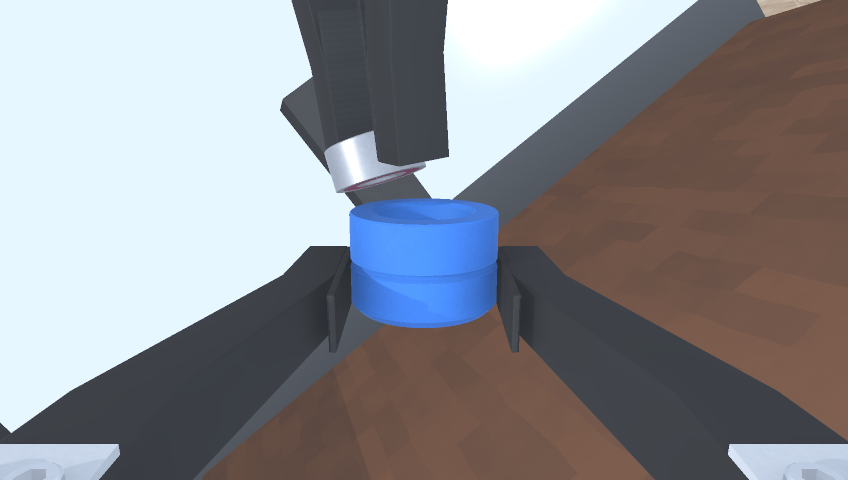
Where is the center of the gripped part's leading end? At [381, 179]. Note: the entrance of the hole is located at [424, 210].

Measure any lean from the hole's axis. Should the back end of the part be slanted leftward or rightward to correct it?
It should be slanted rightward.
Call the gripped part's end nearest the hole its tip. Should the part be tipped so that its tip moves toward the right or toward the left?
Its tip should move toward the left.
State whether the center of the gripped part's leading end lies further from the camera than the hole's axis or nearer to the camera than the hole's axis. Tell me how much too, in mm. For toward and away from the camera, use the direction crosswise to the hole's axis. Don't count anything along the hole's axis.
5 mm further
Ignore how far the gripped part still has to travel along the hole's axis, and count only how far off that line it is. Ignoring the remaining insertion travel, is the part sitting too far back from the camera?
Yes.
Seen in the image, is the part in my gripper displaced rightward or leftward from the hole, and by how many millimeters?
Leftward, 10 mm
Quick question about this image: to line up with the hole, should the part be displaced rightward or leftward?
It should be displaced rightward.
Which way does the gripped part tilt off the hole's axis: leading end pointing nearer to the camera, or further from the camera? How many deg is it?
12 deg nearer
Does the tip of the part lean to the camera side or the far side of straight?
It leans to the camera side, by 12°.
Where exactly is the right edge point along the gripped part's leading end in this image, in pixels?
[426, 166]
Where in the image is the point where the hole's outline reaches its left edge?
[375, 210]
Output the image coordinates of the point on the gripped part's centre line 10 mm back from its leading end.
[369, 140]
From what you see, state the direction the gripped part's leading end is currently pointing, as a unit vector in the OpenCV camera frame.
[0.29, 0.96, 0.03]
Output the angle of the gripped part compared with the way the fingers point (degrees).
18
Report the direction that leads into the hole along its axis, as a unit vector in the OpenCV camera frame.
[0.00, 0.97, 0.23]
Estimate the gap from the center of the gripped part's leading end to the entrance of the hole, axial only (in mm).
7
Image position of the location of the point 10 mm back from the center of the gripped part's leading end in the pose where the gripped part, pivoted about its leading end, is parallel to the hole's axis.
[380, 138]
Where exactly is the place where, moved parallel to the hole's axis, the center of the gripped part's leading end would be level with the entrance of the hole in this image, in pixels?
[381, 206]
